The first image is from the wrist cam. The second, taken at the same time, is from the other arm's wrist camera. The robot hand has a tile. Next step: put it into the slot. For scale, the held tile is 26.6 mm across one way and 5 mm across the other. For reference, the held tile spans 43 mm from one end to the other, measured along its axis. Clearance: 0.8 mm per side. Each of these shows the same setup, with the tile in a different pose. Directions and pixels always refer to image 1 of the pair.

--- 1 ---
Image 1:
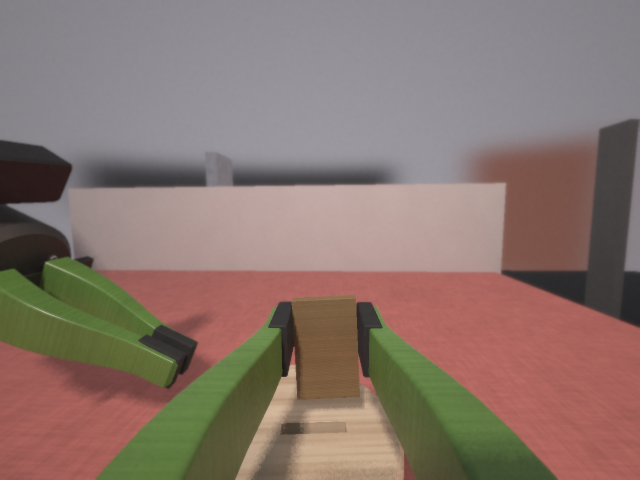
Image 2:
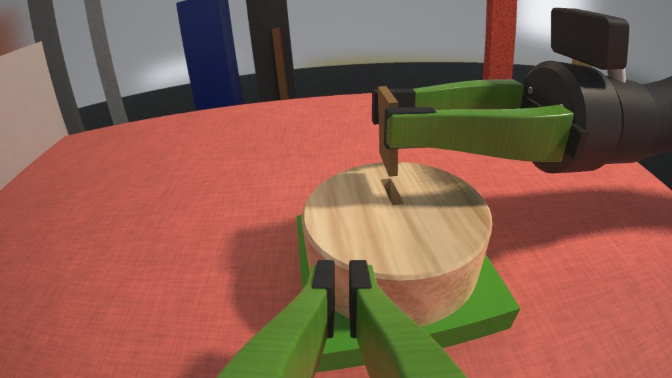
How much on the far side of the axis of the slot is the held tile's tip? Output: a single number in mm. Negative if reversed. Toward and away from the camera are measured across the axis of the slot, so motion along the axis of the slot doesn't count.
0.8
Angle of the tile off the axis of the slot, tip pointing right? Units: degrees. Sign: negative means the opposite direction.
3
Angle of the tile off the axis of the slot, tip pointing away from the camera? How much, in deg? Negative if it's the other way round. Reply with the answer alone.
-1
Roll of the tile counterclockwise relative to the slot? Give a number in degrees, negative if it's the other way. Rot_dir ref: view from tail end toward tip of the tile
-3
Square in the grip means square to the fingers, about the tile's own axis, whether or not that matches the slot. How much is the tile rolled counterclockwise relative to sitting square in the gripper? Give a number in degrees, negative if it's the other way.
0
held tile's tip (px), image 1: (328, 395)
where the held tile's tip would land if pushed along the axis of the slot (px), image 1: (328, 425)
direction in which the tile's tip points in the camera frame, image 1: [0.05, 1.00, 0.08]

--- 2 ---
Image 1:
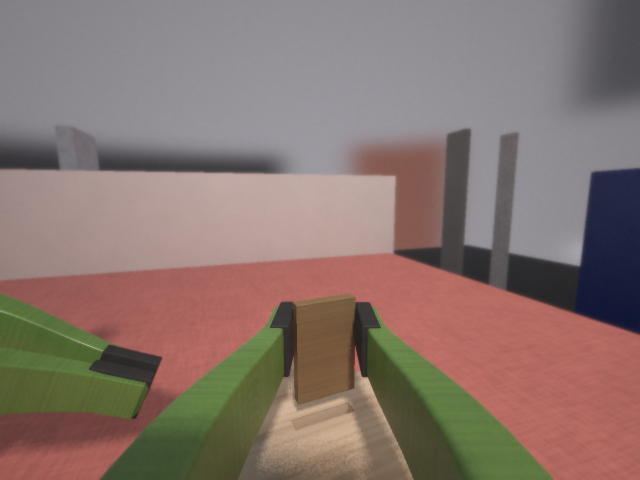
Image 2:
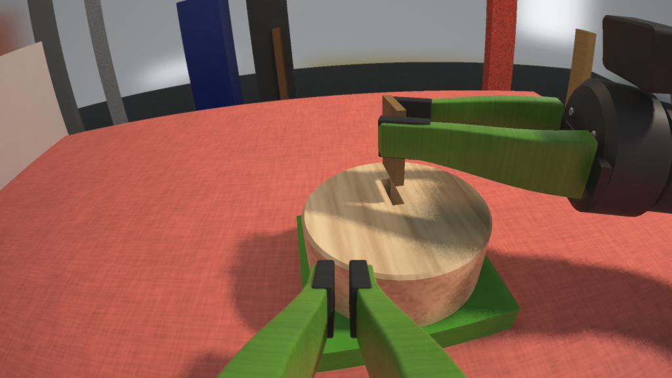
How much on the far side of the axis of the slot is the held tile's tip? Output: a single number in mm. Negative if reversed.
-0.2
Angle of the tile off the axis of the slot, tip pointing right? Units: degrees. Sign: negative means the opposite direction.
0
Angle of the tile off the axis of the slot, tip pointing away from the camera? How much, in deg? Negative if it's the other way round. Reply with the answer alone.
0
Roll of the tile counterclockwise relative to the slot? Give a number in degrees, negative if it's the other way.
0
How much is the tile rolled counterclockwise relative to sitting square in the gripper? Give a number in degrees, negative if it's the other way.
24
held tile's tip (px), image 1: (325, 393)
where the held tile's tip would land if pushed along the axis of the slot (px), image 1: (325, 415)
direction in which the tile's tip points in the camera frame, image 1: [0.01, 0.99, 0.14]

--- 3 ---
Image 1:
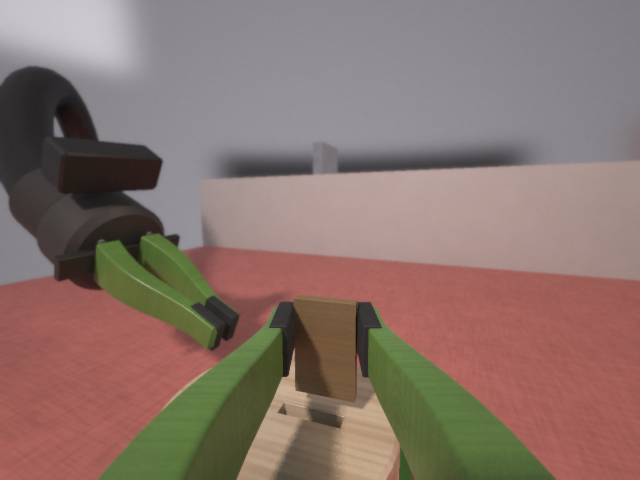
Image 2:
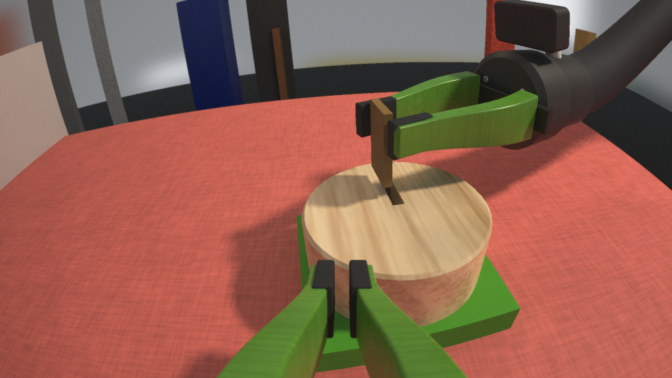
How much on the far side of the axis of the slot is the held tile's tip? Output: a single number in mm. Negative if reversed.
3.1
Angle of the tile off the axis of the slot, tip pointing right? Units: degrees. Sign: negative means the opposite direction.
0
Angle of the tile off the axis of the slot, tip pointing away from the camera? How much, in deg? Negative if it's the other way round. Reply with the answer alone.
0
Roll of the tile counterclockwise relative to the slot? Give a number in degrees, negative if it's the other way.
1
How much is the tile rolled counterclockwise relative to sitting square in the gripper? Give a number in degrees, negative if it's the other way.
-16
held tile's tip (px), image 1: (325, 393)
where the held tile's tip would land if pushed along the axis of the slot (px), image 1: (325, 409)
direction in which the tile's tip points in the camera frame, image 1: [0.01, 0.99, 0.14]
